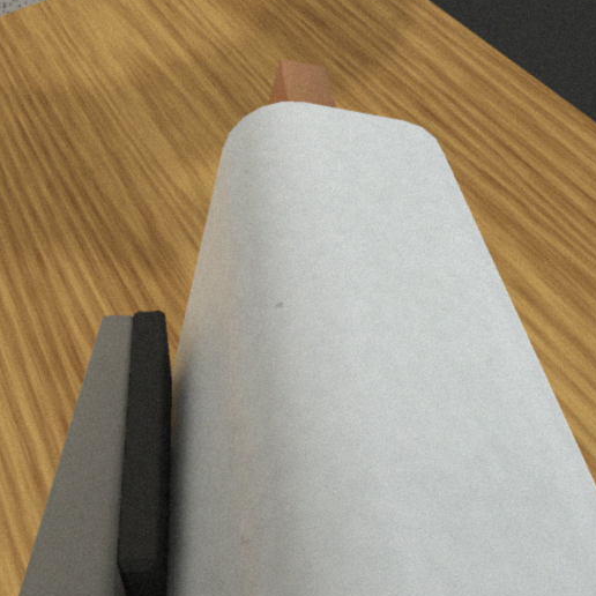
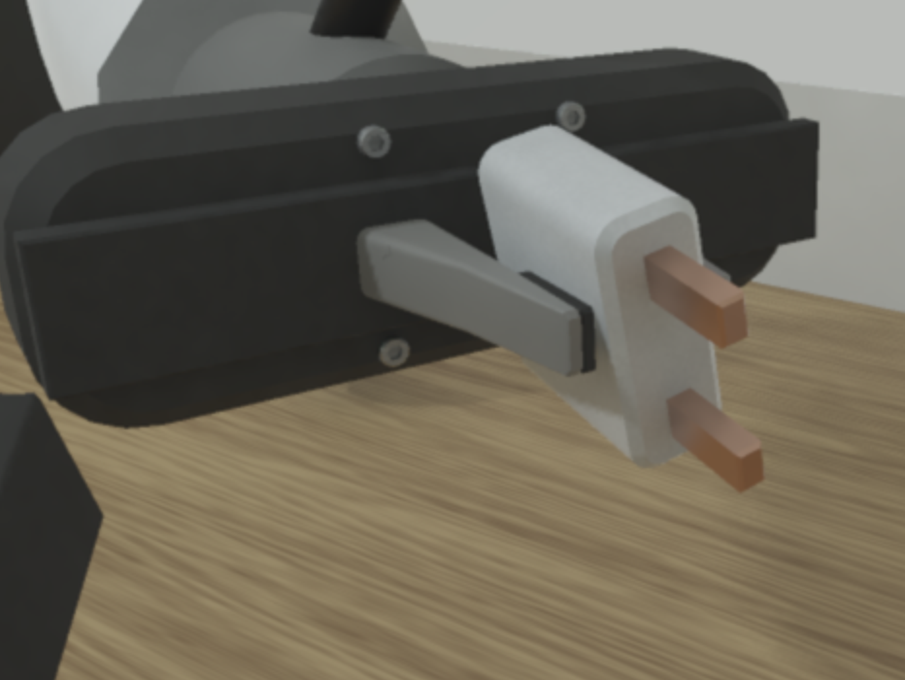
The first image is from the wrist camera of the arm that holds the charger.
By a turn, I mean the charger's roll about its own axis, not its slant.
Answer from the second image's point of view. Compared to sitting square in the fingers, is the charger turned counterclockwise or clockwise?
counterclockwise
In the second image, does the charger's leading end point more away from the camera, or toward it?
toward
